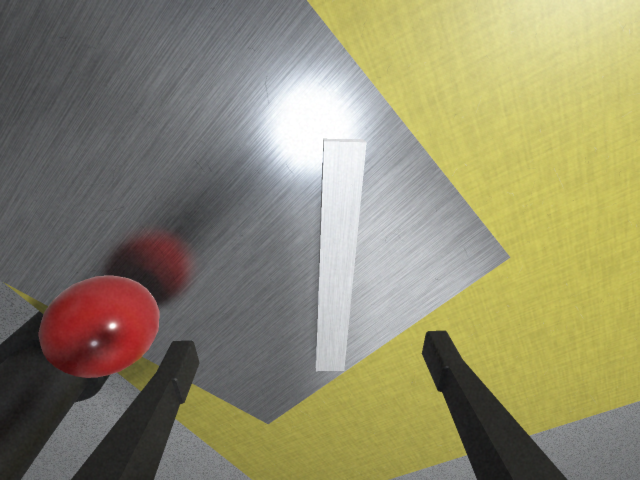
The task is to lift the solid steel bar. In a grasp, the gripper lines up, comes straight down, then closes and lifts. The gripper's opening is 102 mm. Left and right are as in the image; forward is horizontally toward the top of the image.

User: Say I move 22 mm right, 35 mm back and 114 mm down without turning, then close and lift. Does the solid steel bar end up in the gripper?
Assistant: Yes.

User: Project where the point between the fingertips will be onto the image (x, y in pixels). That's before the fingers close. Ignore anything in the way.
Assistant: (335, 272)

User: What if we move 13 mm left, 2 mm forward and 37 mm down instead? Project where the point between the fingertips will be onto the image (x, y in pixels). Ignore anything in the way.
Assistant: (287, 294)

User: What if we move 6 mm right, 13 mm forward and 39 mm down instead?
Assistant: (321, 274)
